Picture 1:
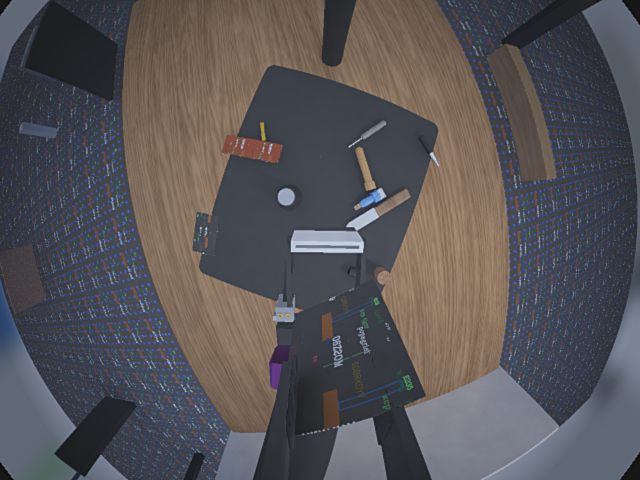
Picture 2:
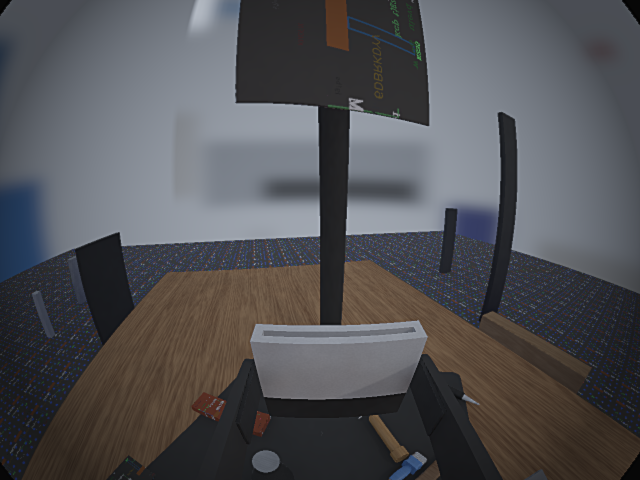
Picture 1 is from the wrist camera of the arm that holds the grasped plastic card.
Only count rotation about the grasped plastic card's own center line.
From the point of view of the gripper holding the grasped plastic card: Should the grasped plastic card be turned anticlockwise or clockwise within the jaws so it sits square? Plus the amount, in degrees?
clockwise, 29 deg

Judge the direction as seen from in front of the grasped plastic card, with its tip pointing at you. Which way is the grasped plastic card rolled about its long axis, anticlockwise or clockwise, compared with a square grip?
clockwise
